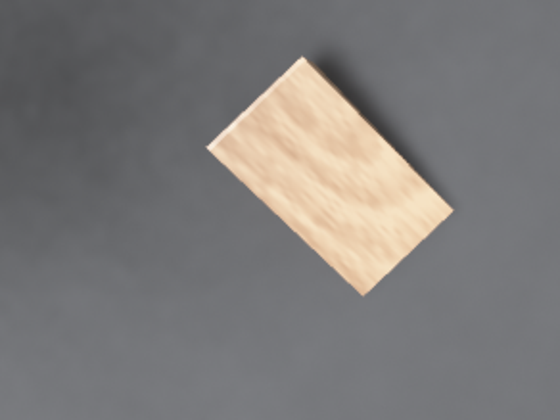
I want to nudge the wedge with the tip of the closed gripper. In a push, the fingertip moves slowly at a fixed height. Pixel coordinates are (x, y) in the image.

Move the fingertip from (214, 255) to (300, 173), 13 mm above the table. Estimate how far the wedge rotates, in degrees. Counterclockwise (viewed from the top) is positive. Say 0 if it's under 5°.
0
